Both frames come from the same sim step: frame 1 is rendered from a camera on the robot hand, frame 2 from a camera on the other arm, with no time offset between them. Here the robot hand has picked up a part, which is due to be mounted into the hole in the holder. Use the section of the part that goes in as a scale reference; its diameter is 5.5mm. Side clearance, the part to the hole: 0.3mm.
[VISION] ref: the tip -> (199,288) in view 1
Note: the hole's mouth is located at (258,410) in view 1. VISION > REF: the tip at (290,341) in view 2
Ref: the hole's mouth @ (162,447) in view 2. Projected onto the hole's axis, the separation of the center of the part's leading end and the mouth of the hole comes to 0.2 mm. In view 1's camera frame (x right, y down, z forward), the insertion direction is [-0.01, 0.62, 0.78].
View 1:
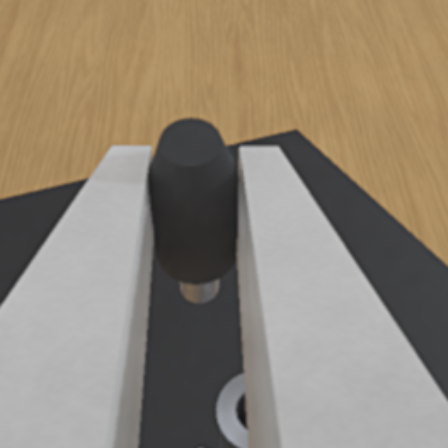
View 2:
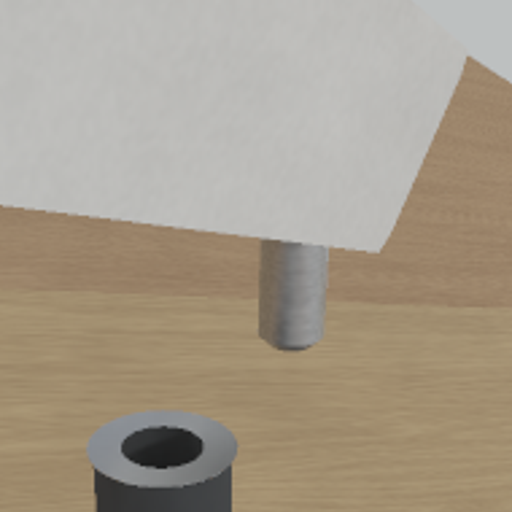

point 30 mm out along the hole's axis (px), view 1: (267,303)
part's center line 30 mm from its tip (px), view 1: (191,163)
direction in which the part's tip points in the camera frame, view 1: [0.00, 0.63, 0.78]
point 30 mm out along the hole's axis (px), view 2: (153,22)
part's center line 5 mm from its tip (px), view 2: (292,285)
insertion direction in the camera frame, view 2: [0.00, 0.84, 0.55]
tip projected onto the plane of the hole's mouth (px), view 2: (290,344)
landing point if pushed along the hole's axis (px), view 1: (199,289)
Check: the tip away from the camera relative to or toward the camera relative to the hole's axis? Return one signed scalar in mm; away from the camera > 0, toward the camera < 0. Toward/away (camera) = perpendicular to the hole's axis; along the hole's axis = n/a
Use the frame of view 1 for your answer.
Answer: 18
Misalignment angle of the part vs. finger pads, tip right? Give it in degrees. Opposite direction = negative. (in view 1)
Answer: 2.3
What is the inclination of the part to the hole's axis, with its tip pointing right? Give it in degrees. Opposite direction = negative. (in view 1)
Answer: 0.8
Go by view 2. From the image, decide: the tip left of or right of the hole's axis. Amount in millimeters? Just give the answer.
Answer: right, 10 mm
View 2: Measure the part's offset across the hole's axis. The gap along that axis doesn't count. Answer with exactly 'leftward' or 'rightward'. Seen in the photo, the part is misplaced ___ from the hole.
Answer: rightward
